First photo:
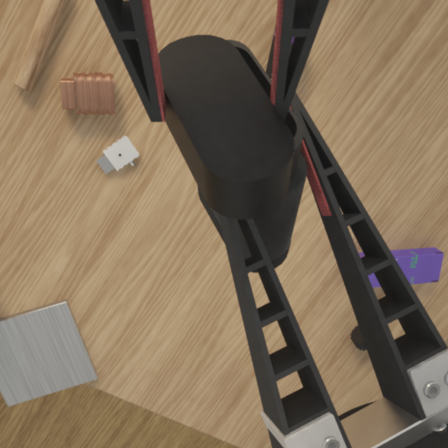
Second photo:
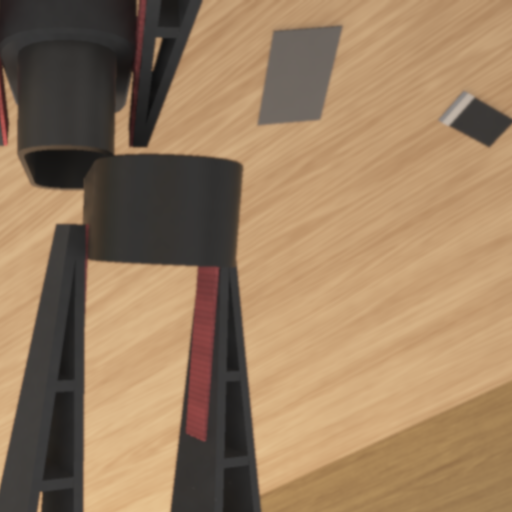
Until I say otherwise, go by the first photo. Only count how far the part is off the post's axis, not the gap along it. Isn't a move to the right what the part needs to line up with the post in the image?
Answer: Yes
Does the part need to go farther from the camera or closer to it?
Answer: Farther from the camera, by 19 mm.
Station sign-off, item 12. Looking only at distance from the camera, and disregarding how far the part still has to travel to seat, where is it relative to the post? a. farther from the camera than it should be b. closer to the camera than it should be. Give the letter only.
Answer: b
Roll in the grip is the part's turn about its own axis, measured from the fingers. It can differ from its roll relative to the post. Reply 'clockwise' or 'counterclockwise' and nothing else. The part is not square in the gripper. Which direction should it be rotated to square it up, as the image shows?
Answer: clockwise
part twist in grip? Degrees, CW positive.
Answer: -23.4°
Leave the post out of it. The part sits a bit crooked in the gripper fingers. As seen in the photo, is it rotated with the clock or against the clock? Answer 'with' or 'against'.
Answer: against
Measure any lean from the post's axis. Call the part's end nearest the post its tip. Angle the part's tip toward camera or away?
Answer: away
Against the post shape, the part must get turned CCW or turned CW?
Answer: CCW
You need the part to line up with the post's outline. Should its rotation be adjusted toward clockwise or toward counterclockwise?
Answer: It should be adjusted toward counterclockwise.
